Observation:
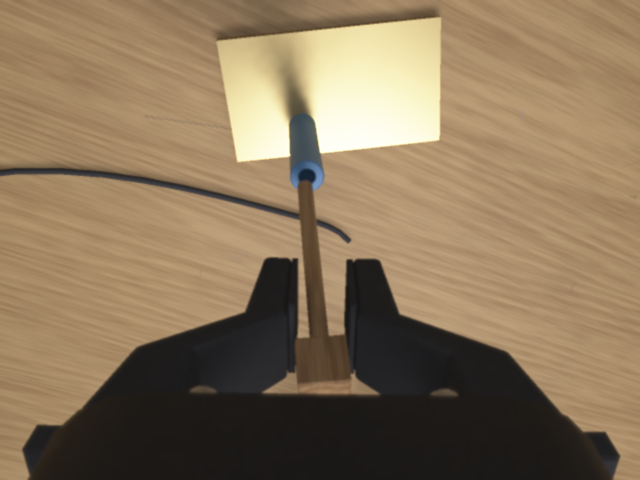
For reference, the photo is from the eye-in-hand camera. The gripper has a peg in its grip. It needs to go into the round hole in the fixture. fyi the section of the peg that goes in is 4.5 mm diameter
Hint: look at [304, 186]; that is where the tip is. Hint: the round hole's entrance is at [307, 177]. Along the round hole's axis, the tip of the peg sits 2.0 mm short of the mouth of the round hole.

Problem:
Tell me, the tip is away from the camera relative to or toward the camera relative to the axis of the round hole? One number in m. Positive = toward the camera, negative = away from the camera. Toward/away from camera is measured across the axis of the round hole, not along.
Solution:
-0.0019
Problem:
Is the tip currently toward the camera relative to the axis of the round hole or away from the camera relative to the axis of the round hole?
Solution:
Away
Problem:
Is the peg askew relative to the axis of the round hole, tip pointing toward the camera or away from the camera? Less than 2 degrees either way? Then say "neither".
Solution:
Toward
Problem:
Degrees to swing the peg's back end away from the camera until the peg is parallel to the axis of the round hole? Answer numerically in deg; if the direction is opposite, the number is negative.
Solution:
-19
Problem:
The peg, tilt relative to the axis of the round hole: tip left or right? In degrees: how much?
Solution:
0 degrees
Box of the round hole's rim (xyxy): [298, 169, 315, 184]
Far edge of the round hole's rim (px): [307, 184]
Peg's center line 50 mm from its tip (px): [319, 334]
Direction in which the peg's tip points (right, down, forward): [-0.09, -0.75, 0.66]
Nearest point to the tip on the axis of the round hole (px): [307, 179]
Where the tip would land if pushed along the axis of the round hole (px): [304, 183]
